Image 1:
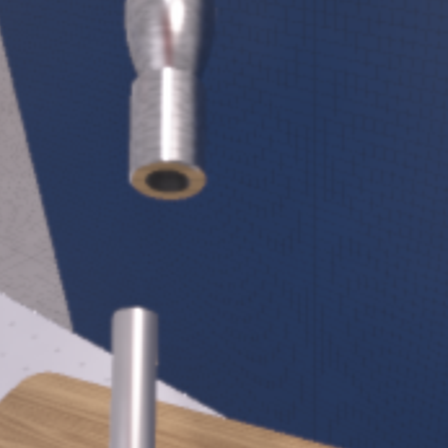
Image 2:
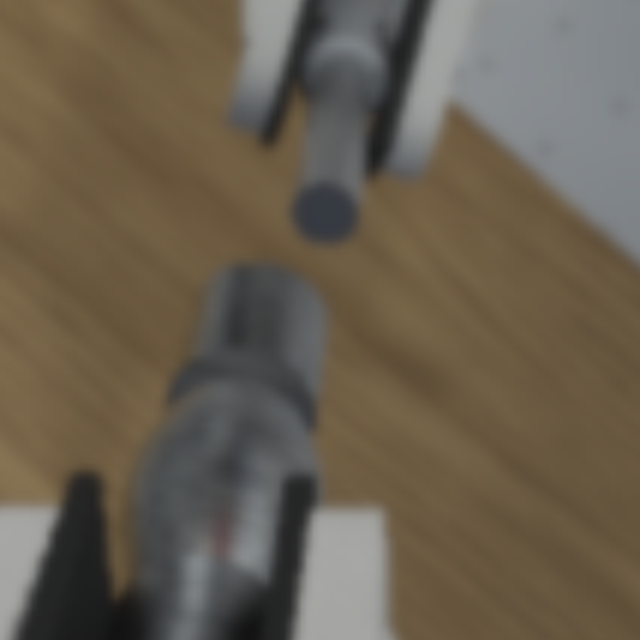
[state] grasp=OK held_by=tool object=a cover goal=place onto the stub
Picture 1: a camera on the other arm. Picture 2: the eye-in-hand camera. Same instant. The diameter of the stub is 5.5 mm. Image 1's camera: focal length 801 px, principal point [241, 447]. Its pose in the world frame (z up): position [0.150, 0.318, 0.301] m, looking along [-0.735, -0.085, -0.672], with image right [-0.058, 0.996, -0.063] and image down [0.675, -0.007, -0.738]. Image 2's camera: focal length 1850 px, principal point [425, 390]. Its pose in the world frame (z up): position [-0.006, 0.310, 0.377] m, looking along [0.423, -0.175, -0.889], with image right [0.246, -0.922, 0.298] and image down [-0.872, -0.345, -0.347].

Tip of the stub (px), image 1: [135, 316]
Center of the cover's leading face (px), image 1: [167, 181]
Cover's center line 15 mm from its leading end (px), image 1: [169, 78]
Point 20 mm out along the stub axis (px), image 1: [139, 169]
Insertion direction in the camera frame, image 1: [0.00, 0.98, -0.19]
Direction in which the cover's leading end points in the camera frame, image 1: [0.00, 0.98, -0.19]
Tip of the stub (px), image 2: [325, 214]
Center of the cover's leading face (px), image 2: [258, 323]
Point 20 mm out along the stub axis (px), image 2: [308, 331]
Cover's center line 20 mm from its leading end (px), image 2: [229, 473]
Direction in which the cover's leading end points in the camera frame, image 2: [0.01, -0.49, 0.87]
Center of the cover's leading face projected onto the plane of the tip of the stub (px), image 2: [278, 213]
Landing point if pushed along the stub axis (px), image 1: [165, 319]

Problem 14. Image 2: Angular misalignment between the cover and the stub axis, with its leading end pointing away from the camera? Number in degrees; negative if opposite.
0

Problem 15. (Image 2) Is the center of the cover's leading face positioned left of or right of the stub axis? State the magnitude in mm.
3.7 mm left

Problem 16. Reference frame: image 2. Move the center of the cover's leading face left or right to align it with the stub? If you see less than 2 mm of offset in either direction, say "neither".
Right

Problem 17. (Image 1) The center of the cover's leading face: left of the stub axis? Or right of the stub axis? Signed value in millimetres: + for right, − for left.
3.6

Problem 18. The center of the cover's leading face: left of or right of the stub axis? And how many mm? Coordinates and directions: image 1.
3.6 mm right

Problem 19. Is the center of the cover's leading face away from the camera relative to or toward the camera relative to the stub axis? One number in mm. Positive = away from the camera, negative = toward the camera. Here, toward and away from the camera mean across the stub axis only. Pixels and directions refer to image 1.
0.7
